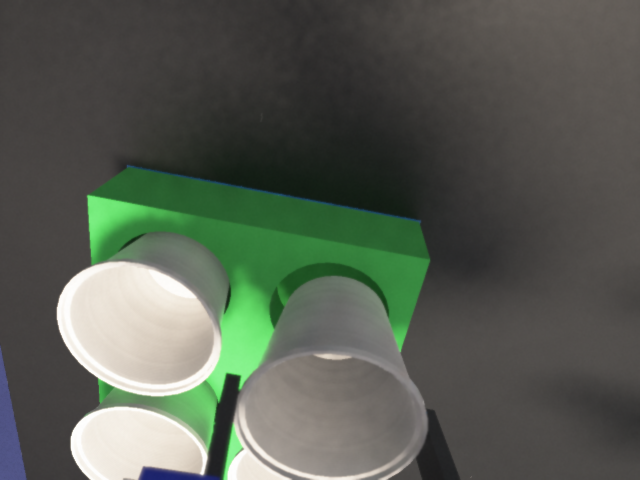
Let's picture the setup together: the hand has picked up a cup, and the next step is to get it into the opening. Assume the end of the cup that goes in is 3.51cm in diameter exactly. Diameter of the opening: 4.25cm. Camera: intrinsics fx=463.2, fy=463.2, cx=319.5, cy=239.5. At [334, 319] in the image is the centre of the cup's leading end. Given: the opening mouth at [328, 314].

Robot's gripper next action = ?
It's lined up and straight, so guide it straight in.

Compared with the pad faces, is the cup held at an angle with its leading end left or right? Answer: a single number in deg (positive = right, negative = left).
5

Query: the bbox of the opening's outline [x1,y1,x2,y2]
[269, 262, 388, 361]

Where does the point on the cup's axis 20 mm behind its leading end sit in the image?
[332, 359]

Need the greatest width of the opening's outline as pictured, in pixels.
120

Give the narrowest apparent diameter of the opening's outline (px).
98

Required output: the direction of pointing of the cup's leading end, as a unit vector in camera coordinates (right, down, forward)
[0.06, -0.45, 0.89]

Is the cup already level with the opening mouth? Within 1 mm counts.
no

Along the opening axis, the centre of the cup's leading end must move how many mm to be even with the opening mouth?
5.3 mm

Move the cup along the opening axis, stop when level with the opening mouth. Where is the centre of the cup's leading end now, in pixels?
[335, 310]

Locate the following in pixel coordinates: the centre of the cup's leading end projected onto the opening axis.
[327, 323]

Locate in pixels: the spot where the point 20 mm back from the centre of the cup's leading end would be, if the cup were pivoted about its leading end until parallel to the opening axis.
[332, 359]

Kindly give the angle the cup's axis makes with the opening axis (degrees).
1
